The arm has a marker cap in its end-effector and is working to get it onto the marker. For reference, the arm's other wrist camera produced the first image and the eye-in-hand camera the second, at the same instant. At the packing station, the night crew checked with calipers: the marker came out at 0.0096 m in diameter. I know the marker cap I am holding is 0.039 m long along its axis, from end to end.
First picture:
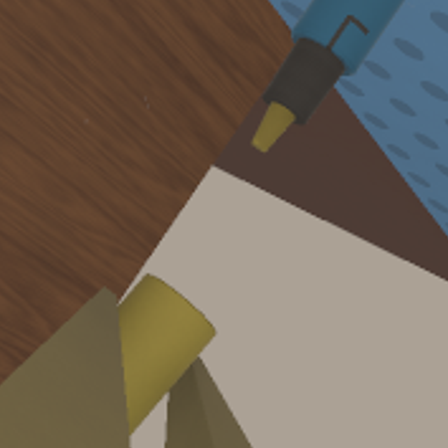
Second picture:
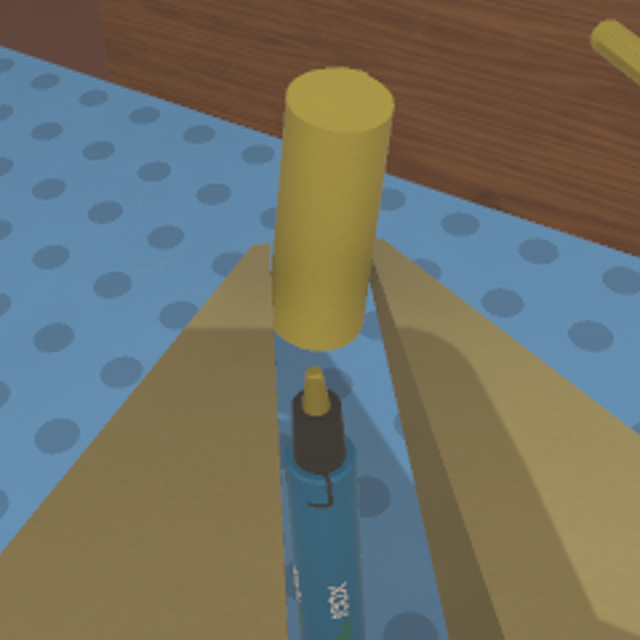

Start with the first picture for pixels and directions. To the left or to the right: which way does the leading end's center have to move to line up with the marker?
Left
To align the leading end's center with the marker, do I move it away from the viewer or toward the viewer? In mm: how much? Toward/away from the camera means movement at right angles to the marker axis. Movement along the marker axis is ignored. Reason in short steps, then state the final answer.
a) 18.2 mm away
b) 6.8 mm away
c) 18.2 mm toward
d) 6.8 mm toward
The first picture: leading end at (181, 303), marker at (258, 147)
The second picture: leading end at (315, 315), marker at (313, 372)
Let g be the gap along the axis, d the offset away from the first picture's camera, and s the offset to the right in the first picture
s ≈ 3.9 mm
In the first picture it looks 25.6 mm out along the axis: 0.98 g + 0.2 d = 25.6
In the second picture it looks 7.9 mm out along the axis: 0.71 g + 0.69 d - 0.18 s = 7.9
Solving: g = 29.8 mm, d = -18.2 mm
Answer: a
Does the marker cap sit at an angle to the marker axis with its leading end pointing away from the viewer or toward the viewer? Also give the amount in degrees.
Away, 6°
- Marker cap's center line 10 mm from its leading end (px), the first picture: (138, 353)
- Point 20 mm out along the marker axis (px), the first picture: (191, 245)
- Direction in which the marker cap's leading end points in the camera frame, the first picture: [0.65, -0.75, 0.14]
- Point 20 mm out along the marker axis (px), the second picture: (307, 282)
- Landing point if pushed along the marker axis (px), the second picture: (325, 459)
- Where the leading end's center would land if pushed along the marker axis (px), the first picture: (291, 141)
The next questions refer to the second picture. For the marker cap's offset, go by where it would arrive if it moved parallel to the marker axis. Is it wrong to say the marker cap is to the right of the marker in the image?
No
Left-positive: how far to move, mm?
0.9 mm
